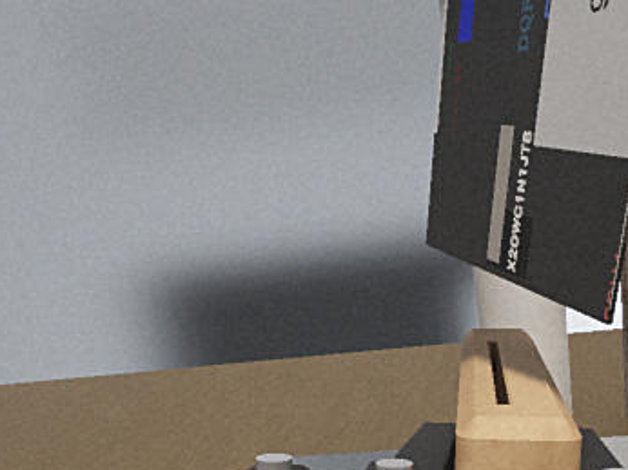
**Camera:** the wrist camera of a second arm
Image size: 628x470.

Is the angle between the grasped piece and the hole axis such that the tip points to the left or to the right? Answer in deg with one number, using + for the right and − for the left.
-4
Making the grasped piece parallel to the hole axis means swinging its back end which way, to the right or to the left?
left
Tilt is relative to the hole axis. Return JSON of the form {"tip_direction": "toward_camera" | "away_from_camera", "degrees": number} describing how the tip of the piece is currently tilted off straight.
{"tip_direction": "away_from_camera", "degrees": 7}
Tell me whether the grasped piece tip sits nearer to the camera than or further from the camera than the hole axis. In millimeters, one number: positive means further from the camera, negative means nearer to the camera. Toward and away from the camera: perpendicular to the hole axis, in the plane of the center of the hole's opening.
-7.7
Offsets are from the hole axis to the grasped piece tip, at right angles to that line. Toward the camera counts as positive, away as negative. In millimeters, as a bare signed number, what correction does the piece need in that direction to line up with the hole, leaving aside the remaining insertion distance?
-7.7
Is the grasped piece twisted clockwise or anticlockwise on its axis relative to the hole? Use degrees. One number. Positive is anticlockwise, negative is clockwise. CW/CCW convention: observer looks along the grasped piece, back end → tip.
27
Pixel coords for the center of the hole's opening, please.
(497, 365)
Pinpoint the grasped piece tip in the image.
(500, 277)
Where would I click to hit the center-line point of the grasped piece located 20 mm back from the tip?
(517, 132)
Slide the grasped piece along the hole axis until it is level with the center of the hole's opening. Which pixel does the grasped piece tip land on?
(496, 374)
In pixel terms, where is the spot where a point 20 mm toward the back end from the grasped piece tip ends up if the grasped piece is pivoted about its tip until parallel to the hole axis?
(506, 133)
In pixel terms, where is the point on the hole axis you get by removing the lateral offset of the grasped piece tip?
(500, 273)
